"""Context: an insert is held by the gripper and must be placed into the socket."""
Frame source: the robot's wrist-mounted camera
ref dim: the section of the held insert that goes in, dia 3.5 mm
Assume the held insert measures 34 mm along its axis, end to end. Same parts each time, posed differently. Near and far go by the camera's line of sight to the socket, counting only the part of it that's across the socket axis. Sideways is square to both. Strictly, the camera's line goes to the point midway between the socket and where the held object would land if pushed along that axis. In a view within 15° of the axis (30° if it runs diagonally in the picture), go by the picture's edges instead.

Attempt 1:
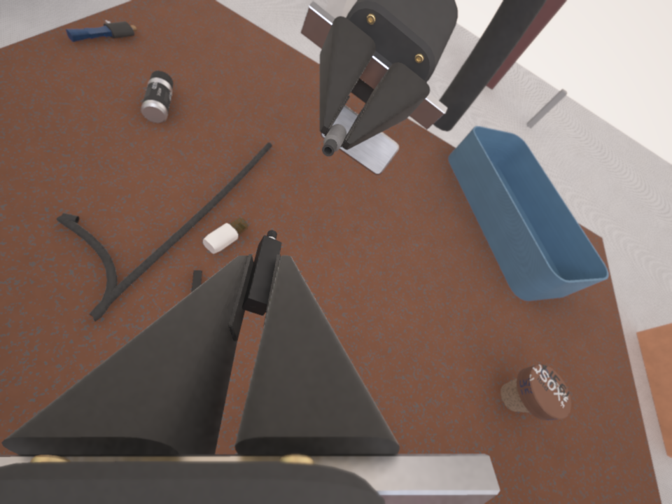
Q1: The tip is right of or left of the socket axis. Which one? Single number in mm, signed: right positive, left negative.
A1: -3
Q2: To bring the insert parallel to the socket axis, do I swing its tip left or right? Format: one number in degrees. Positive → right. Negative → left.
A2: 11
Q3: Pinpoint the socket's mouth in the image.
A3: (328, 150)
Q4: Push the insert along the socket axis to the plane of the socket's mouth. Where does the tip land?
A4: (322, 148)
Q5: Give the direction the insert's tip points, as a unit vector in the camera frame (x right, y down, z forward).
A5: [0.00, -0.67, 0.74]
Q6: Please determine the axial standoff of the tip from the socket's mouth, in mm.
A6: 69 mm

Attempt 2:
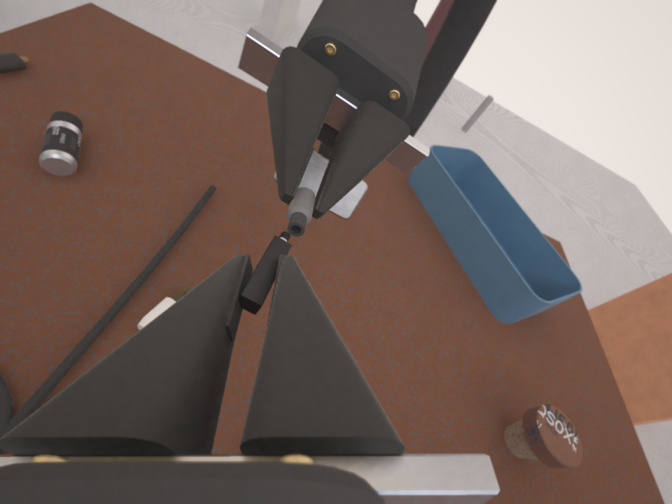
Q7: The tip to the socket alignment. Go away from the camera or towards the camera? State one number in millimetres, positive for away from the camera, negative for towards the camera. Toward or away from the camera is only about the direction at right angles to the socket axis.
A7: -1
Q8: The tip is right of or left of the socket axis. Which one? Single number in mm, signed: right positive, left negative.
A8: -3
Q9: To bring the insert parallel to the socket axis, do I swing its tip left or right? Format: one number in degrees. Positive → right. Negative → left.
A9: -8
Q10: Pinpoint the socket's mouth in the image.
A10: (295, 229)
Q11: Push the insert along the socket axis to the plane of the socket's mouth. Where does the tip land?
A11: (287, 229)
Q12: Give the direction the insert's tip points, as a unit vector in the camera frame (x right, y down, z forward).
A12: [0.21, -0.64, 0.74]
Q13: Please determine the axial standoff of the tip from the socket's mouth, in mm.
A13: 3 mm

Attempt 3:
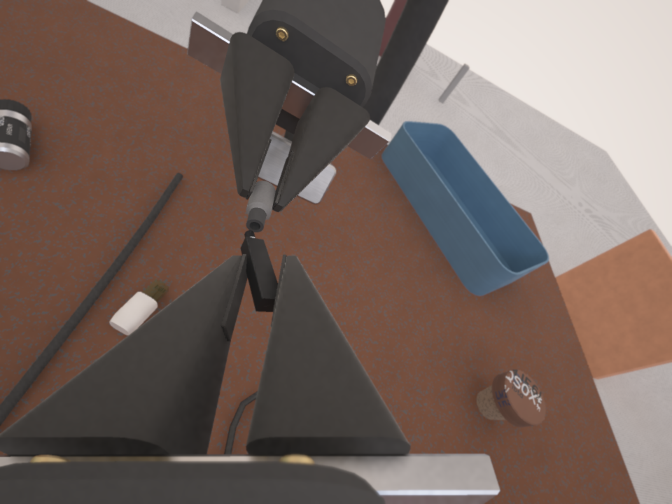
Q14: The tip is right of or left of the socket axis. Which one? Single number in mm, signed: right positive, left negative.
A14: -1
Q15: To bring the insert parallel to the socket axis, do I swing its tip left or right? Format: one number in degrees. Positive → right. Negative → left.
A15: 19
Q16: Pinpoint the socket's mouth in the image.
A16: (254, 226)
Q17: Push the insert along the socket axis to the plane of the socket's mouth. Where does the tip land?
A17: (251, 225)
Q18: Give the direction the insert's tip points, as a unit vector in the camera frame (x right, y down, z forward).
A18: [-0.35, -0.66, 0.66]
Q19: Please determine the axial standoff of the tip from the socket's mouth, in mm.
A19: 4 mm

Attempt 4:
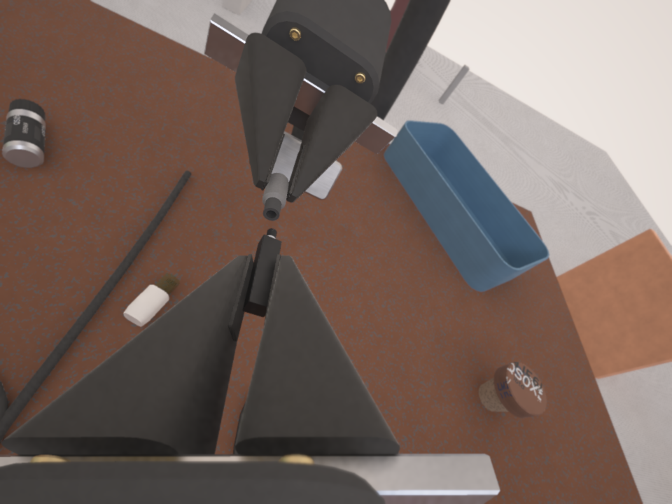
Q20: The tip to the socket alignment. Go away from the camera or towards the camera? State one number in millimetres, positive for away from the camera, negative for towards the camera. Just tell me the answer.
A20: 3
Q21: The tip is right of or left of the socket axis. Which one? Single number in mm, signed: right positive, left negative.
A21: 2
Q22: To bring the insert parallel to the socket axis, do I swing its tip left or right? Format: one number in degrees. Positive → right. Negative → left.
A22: 0
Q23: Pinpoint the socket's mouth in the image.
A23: (271, 214)
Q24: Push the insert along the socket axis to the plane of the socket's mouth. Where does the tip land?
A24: (276, 210)
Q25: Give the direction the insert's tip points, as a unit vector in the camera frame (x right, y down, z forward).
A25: [0.00, -0.72, 0.70]
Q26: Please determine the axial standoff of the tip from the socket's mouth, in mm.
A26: 12 mm

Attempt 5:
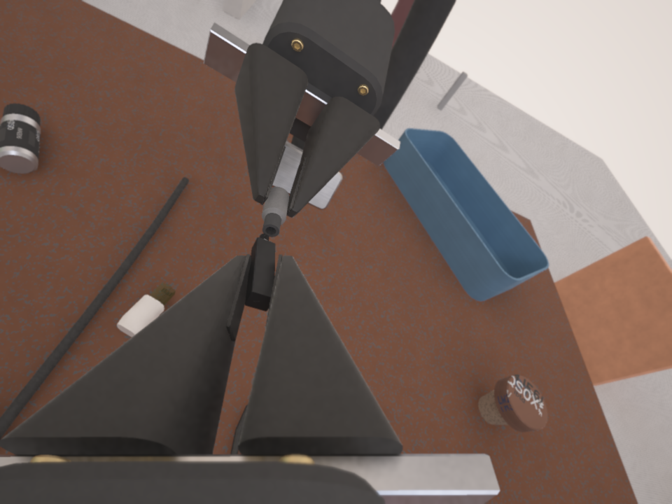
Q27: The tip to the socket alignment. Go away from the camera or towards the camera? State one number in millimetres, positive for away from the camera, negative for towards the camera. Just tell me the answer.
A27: 1
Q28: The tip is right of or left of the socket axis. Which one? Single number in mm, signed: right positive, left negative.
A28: -2
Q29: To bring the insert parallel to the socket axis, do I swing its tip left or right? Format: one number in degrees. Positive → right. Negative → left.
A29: 5
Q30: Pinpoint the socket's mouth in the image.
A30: (270, 230)
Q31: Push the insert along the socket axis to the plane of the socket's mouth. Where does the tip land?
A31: (266, 228)
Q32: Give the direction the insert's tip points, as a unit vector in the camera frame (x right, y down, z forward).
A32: [-0.14, -0.58, 0.80]
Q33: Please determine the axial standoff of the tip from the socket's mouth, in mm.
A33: 5 mm
